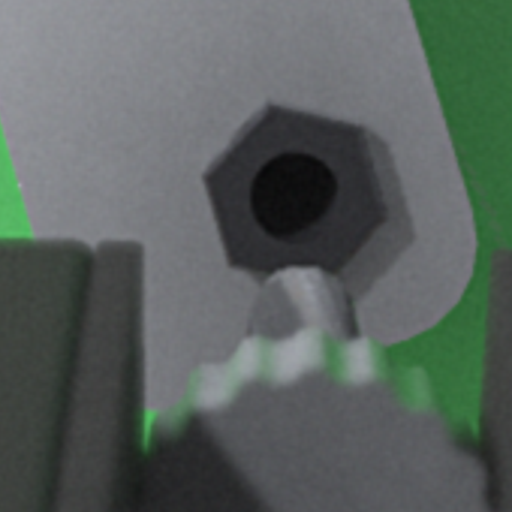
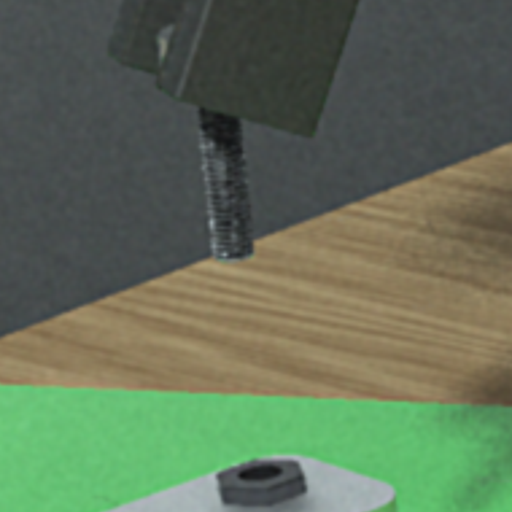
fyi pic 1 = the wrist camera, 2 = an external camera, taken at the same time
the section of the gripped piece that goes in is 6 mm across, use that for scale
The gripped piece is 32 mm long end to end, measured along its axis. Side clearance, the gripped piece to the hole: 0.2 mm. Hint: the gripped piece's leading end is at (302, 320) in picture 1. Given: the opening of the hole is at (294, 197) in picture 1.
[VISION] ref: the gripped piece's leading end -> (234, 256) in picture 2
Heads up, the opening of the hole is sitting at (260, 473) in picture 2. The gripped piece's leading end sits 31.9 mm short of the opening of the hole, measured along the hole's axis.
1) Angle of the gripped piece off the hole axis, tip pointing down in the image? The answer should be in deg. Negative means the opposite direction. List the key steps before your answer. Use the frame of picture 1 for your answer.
Tip at (302, 320)
20 mm back along its center line: (307, 448)
If it were straight, that would be at (307, 445)
The difference has a component of 3.0 px down in the image
At about 23.49 px/mm, that's 3.0 / 23.49 = 0.1 mm
Its back end leans asin(0.1 / 20) = 0° that way
So: 0
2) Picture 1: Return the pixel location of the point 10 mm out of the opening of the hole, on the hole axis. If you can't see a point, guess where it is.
(295, 229)
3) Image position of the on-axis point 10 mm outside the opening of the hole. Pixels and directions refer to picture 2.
(252, 406)
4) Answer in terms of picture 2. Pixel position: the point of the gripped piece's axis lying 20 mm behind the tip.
(219, 117)
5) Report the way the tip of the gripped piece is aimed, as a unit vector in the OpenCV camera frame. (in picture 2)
[0.09, 0.94, 0.32]
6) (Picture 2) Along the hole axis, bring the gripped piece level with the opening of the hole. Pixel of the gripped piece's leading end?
(259, 472)
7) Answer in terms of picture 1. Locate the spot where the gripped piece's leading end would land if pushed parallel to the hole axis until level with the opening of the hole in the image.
(297, 198)
